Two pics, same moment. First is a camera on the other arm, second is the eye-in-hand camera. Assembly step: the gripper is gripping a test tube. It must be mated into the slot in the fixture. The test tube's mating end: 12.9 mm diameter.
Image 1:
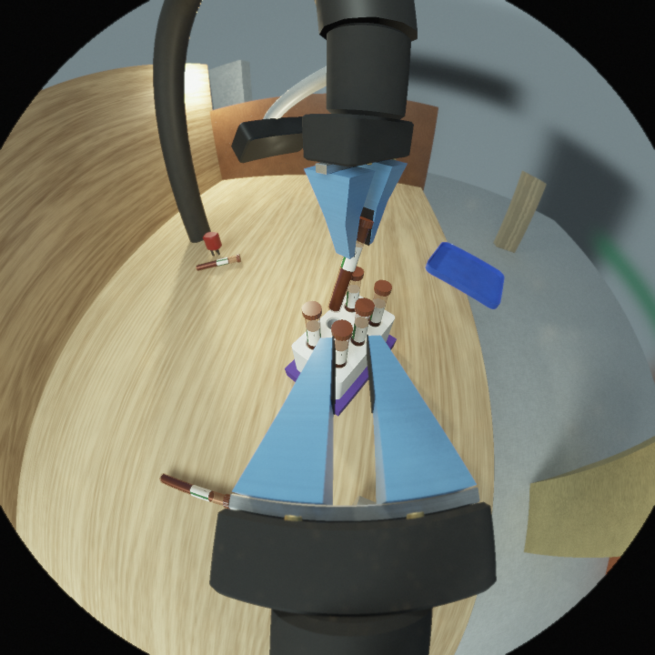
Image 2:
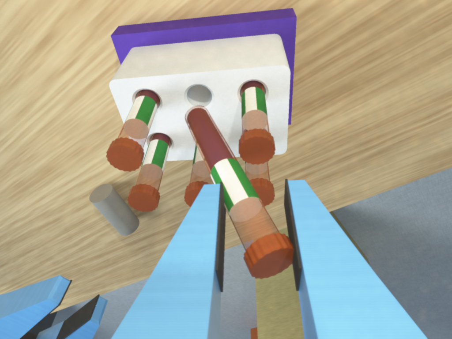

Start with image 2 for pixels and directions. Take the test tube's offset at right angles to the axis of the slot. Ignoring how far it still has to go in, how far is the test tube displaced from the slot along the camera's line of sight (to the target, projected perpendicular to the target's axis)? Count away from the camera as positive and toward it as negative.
-1.6 mm
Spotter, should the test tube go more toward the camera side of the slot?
No
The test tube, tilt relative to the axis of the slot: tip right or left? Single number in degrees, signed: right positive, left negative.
-21
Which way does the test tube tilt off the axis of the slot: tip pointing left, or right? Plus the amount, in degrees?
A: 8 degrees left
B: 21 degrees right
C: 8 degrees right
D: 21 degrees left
D
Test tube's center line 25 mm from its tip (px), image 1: x=341, y=286
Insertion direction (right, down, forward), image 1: [0.00, 0.60, 0.80]
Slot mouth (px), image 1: x=334, y=323
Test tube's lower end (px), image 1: x=333, y=309
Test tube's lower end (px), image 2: x=196, y=115
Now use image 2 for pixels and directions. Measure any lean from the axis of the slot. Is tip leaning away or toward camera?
away
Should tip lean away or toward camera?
toward
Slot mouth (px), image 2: x=199, y=97
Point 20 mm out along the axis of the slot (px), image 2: x=195, y=117
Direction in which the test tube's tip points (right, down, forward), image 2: [-0.33, -0.64, 0.69]
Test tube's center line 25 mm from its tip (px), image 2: x=211, y=143
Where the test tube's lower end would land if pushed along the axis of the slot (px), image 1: x=333, y=322
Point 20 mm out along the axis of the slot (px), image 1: x=334, y=310
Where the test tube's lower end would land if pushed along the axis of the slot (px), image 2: x=200, y=95
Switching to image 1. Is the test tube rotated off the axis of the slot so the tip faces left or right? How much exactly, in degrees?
14 degrees left
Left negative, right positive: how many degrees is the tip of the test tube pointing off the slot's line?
-14°
